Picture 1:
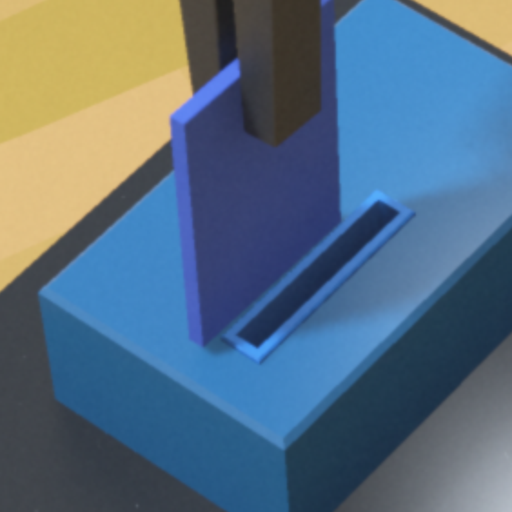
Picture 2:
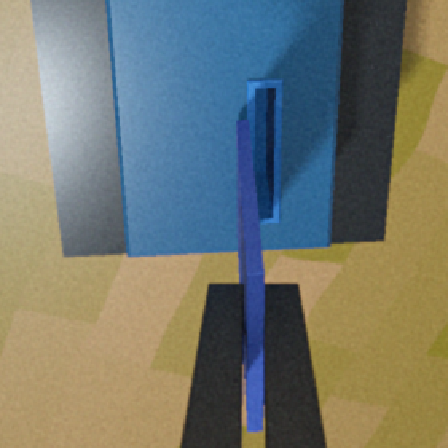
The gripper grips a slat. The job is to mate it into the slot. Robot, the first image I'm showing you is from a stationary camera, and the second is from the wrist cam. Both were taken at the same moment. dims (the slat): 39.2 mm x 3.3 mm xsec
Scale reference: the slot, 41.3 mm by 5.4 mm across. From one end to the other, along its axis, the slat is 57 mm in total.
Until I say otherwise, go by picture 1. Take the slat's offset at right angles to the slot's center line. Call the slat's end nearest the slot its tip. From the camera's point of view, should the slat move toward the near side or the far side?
Toward the far side.
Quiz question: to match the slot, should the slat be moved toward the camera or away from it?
Away from it
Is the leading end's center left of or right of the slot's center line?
left
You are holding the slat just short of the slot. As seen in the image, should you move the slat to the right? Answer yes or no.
Yes
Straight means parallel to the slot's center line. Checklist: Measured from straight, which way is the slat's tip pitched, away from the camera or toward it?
The tip is pitched 2° toward the camera.
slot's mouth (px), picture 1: (319, 272)
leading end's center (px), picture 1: (266, 280)
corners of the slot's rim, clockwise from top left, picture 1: (235, 334), (378, 198), (400, 212), (257, 349)
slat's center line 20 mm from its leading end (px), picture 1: (261, 205)
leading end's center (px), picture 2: (242, 183)
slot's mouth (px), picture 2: (264, 156)
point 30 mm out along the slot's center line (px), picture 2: (276, 231)
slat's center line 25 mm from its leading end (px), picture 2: (247, 245)
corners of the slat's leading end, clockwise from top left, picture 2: (236, 119), (248, 119), (248, 243), (237, 243)
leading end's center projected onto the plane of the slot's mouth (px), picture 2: (242, 181)
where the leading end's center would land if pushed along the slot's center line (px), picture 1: (266, 283)
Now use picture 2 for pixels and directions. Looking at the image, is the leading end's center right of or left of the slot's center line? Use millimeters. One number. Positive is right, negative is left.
-6.8
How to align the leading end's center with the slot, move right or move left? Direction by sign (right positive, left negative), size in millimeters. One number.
6.8
